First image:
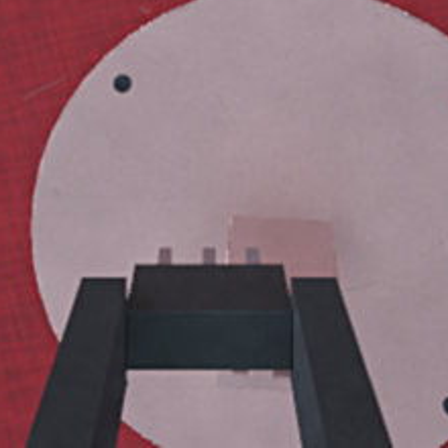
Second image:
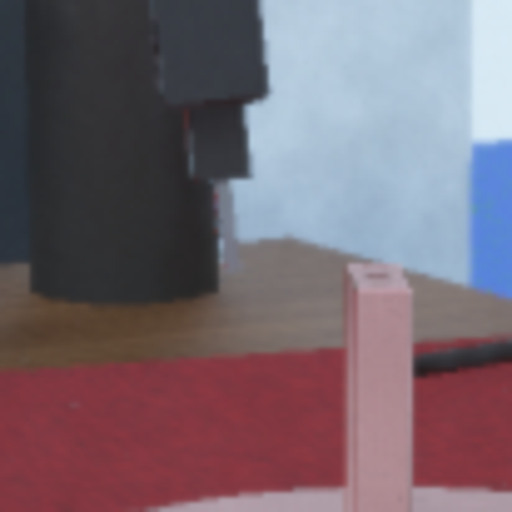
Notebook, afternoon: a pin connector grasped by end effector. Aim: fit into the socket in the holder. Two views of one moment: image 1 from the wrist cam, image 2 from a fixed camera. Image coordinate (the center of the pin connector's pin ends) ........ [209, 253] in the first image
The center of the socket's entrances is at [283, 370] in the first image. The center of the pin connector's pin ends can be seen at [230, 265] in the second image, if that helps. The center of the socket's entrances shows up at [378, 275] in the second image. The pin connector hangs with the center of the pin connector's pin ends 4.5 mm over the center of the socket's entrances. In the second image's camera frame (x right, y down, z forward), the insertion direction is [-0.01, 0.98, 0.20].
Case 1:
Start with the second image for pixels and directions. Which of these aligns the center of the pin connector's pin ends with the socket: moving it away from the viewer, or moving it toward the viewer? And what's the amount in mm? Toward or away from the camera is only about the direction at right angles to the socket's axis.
15.8 mm away
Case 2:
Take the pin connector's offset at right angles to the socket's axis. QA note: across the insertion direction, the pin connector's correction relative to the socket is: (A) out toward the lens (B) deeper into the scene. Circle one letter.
B
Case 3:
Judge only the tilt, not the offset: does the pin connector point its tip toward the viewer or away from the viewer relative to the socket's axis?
toward
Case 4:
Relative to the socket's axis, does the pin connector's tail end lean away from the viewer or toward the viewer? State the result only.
away
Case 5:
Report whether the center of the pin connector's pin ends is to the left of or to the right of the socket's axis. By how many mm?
24.3 mm left
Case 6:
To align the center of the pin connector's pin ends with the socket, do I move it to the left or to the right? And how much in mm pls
24.3 mm right
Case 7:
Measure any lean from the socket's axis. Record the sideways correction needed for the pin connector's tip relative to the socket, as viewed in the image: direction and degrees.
Left, 6°
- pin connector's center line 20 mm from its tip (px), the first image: [209, 304]
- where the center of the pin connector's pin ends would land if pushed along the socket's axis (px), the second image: [230, 293]
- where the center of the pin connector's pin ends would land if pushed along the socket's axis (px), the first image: [210, 241]
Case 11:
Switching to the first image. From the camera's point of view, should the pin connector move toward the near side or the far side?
Toward the far side.
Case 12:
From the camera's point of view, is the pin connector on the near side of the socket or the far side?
The near side.
